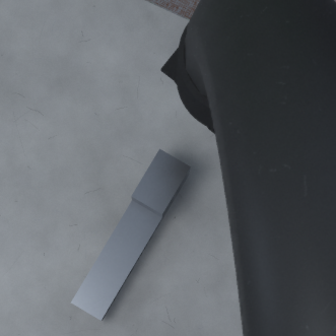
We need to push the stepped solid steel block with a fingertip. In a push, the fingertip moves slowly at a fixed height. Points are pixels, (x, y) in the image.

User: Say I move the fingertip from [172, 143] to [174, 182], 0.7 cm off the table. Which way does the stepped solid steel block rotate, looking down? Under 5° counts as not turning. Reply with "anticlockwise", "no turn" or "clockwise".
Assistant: clockwise

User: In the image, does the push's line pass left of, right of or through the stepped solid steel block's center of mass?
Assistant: Right of it
